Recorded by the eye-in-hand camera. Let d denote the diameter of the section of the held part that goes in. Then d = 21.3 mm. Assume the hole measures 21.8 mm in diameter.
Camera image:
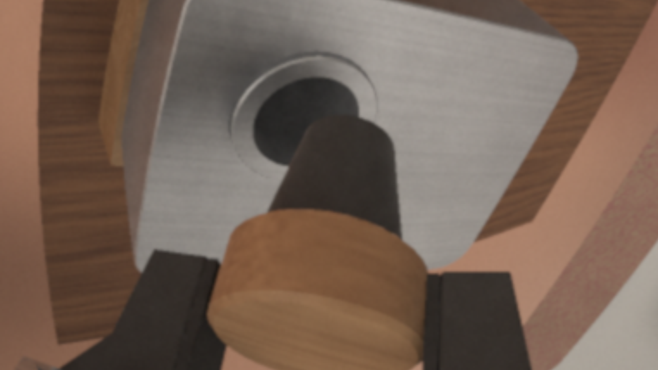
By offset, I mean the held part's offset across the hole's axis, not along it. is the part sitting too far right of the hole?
yes

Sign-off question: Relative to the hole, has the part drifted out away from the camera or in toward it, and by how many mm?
In toward the camera, 2.5 mm

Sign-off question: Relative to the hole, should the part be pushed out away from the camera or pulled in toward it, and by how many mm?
Out away from the camera, 2.5 mm

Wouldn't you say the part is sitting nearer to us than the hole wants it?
Yes

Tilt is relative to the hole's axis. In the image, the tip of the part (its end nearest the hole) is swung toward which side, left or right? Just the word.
right

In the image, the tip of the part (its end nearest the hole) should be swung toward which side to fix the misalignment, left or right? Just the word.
left

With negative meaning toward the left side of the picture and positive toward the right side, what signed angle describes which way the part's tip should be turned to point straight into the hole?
-29°
